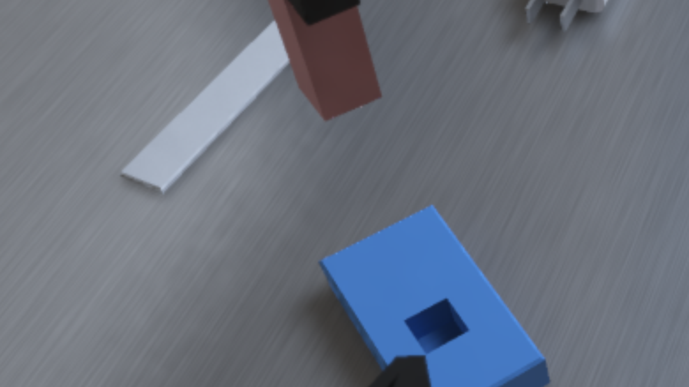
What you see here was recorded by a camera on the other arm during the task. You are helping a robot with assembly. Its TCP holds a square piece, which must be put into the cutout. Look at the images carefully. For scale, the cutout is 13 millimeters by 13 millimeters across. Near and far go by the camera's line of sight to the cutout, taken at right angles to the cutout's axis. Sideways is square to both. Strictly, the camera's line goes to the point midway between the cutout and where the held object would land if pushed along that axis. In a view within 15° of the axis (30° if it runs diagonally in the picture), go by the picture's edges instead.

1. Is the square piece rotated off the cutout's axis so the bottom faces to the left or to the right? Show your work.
Bottom at (340, 93)
10 mm back along its center line: (328, 53)
If it were straight, that would be at (326, 56)
The difference has a component of 2.2 px to the right
At about 5.43 px/mm, that's 2.2 / 5.43 = 0.4 mm
Its tail end leans asin(0.4 / 10) = 2° that way, so its bottom points to the left
So: left
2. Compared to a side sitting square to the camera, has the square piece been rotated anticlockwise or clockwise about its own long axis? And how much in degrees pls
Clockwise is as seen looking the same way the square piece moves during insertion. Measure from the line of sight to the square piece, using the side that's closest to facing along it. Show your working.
Across its bottom, its midline runs from (314, 105) to (367, 83)
Square to the camera, that would run from (311, 100) to (369, 87)
So it's rolled about 14° anticlockwise
So: anticlockwise, 14°
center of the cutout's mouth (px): (436, 325)
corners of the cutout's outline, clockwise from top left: (403, 320), (446, 297), (469, 330), (426, 354)
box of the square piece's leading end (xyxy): [302, 68, 379, 121]
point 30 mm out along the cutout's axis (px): (413, 260)
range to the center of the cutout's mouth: 28.5 cm
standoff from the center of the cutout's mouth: 87.8 mm
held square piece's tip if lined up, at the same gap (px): (352, 89)
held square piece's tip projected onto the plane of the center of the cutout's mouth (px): (428, 329)
